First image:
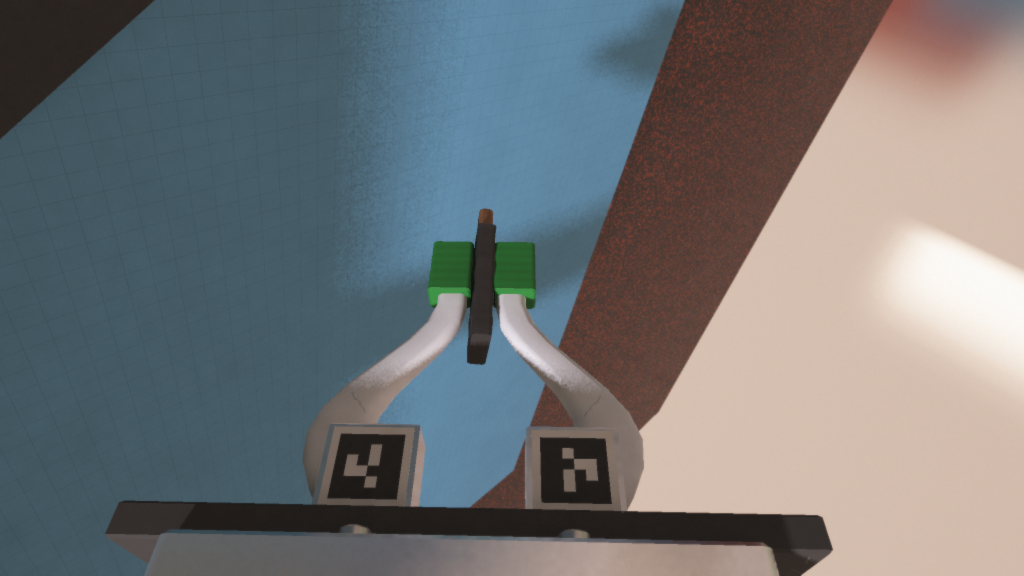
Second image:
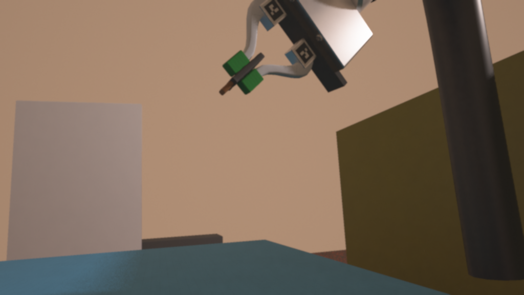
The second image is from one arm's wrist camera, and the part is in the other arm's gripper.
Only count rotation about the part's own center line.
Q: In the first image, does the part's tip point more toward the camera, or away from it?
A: Away
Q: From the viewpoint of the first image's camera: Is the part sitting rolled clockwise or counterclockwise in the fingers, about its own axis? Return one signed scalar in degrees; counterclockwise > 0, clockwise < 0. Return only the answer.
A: -8
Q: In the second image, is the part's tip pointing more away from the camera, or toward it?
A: Toward
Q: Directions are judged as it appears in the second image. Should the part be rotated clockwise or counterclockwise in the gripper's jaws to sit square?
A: Clockwise
